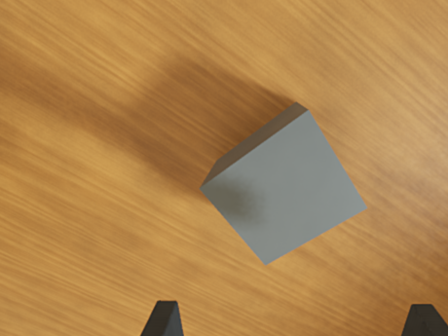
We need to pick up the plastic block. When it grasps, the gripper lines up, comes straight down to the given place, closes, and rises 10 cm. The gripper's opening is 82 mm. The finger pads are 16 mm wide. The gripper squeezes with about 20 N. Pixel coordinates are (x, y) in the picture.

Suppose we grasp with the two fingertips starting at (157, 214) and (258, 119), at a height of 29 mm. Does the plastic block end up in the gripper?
No
